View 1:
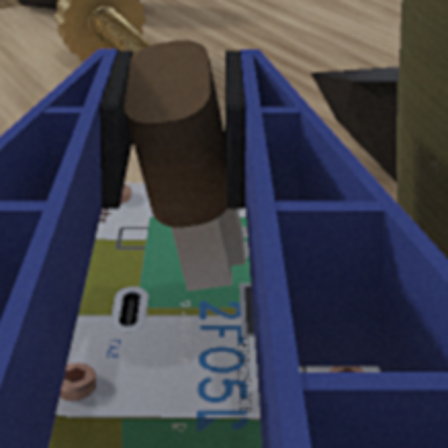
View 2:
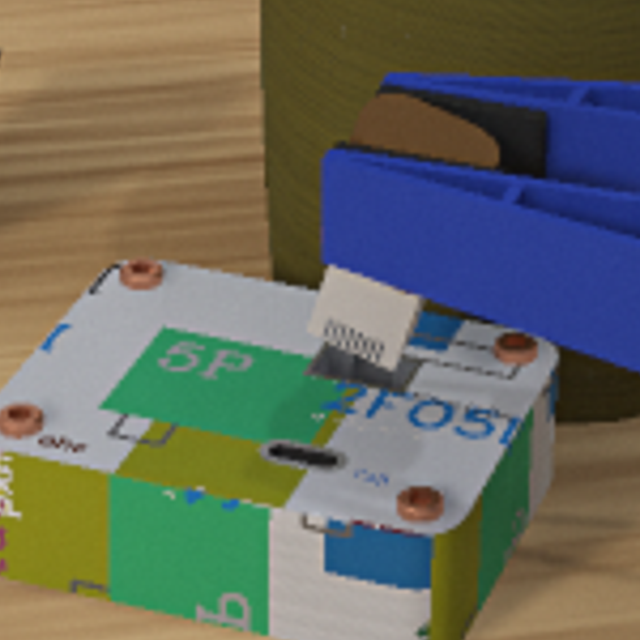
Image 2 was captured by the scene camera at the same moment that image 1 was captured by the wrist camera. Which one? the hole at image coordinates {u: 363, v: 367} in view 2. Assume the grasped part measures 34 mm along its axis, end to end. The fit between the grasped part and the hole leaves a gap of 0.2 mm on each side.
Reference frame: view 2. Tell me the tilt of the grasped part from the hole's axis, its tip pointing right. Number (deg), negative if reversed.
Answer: -13
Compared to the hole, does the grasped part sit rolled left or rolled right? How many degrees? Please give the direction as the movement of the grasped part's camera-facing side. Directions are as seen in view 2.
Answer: 0°
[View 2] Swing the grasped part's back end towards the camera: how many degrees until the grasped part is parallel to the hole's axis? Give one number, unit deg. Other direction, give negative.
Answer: -15
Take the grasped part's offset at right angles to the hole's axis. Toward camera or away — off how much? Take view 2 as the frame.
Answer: 9 mm toward the camera.
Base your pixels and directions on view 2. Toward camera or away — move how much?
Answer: 9 mm away from the camera.
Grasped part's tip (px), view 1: [209, 256]
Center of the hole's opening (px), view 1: [267, 309]
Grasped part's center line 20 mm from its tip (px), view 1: [185, 156]
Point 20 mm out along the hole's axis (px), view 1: [269, 189]
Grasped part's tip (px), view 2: [359, 336]
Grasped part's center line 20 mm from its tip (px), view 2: [398, 222]
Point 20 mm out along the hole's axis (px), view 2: [367, 229]
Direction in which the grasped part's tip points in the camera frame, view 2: [-0.29, 0.74, 0.61]
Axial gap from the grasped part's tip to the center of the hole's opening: 10 mm
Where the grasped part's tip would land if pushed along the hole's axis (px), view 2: [357, 407]
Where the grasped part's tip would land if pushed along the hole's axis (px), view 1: [209, 319]
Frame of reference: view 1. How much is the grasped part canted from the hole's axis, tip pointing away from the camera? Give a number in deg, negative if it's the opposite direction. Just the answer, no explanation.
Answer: +17
